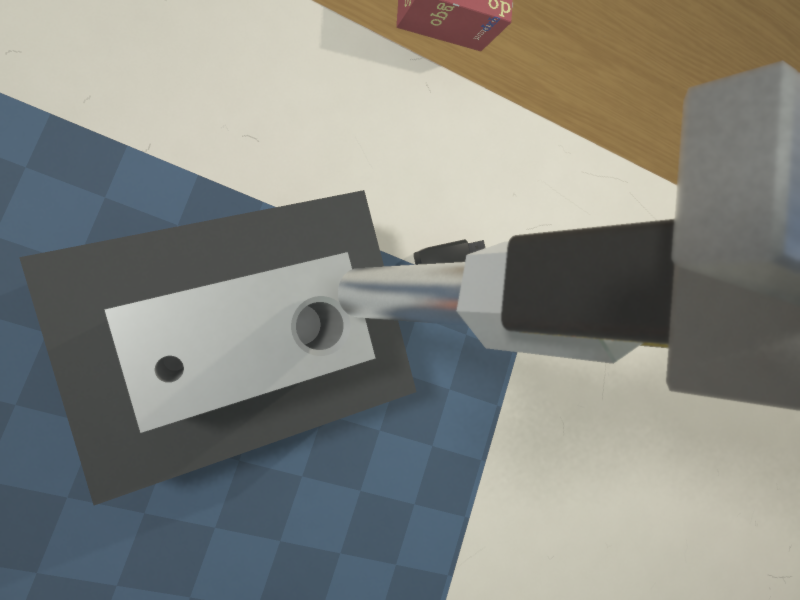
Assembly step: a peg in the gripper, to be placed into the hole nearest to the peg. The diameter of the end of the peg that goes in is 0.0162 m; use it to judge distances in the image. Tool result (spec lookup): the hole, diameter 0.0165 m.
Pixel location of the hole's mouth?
x=321, y=326
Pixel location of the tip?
x=355, y=292
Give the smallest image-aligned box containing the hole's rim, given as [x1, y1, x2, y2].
[297, 301, 344, 350]
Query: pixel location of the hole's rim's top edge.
x=321, y=301
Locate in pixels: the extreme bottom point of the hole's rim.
x=321, y=350
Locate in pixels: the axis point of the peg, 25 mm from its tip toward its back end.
x=401, y=293
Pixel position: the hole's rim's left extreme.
x=296, y=326
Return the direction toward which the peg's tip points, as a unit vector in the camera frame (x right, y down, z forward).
[-0.61, -0.02, 0.79]
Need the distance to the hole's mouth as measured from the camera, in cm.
18.1 cm
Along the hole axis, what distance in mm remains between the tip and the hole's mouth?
Hard to tell when looking along the axis: roughly 0 to 13 mm. A side view would settle it.
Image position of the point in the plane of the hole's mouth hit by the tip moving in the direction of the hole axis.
x=349, y=293
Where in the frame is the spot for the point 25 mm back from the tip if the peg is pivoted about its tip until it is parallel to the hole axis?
x=379, y=288
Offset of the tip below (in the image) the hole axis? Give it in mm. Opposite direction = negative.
-11.1
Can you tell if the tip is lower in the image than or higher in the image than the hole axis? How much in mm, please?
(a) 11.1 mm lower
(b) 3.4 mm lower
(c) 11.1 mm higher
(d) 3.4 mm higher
c
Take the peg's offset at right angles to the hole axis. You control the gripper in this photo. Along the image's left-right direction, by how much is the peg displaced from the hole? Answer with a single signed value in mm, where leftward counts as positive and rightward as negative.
-9.7 mm
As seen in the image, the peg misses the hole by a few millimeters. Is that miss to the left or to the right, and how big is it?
To the right, 9.7 mm
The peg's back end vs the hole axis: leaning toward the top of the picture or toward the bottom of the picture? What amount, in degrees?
3° down
